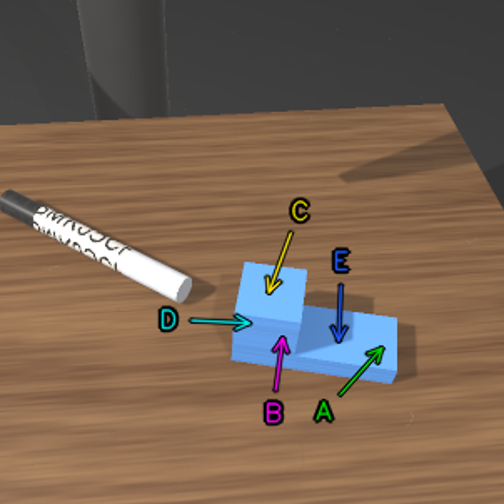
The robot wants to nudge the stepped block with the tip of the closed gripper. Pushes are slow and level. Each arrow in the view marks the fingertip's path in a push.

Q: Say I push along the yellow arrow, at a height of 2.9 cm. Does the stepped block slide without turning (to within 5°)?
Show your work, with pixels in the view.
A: The push goes from (291, 232) to (269, 292).
In the view, it goes mostly down.
The center of mass is at (294, 325). Projected to the push's height, it's at (297, 308).
The push's line passes left of the center of mass.
Pushing down, left of the center of mass, turns it counterclockwise.
Answer: No
